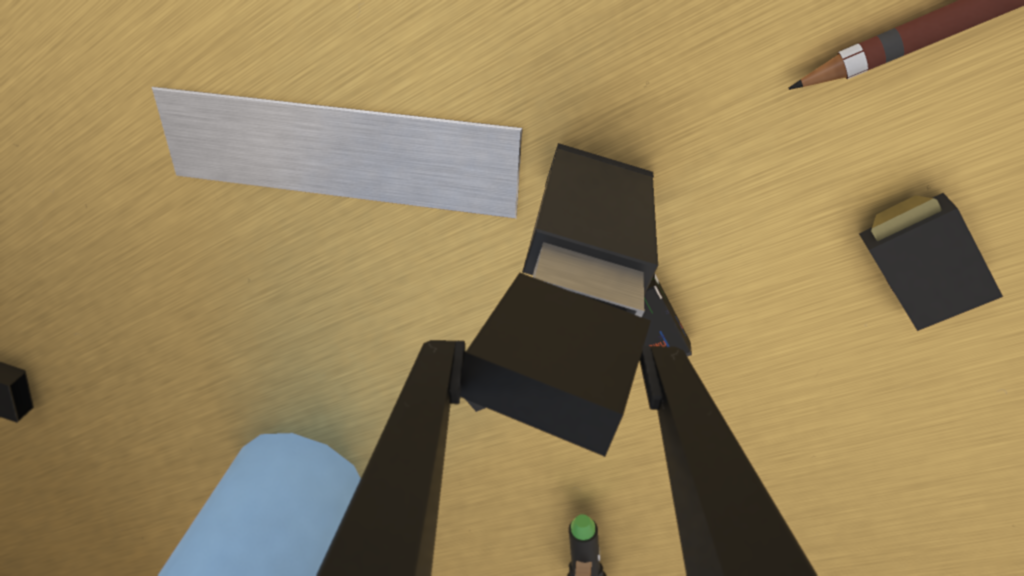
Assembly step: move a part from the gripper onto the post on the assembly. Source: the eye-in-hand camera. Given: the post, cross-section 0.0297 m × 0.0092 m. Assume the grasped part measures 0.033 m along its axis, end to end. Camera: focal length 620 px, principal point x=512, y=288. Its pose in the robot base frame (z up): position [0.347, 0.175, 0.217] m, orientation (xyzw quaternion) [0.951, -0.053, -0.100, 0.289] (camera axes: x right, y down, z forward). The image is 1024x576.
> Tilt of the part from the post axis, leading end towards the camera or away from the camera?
Away
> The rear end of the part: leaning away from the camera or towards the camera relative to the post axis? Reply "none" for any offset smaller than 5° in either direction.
none
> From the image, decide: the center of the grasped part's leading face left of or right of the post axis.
Left
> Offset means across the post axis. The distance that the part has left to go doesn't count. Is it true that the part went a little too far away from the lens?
No
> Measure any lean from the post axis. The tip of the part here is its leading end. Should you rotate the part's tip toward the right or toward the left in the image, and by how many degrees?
Toward the left, 11°
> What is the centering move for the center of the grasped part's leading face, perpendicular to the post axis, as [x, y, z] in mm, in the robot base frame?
[0.3, -6.0, 0.0]
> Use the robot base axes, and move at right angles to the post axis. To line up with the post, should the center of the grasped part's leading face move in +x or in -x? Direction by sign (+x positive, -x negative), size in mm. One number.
0
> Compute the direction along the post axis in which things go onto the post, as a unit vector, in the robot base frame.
[0.00, 0.00, -1.00]
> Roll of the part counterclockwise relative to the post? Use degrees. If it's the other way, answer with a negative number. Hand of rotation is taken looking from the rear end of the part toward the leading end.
3
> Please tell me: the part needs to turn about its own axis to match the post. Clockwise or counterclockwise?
Clockwise
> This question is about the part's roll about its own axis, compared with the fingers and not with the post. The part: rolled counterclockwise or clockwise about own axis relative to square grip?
Clockwise
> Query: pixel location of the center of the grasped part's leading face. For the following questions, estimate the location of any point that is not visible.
x=577, y=315
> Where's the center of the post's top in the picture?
x=584, y=308
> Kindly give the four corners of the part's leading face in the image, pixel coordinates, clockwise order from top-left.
x=519, y=271, x=651, y=319, x=634, y=359, x=510, y=311
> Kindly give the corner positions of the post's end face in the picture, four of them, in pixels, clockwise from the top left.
x=534, y=278, x=644, y=311, x=631, y=337, x=525, y=305
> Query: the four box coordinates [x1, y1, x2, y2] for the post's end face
[525, 278, 644, 337]
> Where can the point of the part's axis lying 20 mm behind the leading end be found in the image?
x=554, y=364
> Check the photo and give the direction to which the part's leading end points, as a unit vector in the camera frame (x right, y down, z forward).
[0.34, -0.50, 0.80]
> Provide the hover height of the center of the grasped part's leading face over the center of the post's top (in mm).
11
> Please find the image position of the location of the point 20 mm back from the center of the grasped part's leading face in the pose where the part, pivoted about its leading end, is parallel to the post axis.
x=570, y=370
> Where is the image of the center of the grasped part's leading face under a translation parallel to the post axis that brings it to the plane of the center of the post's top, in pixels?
x=580, y=289
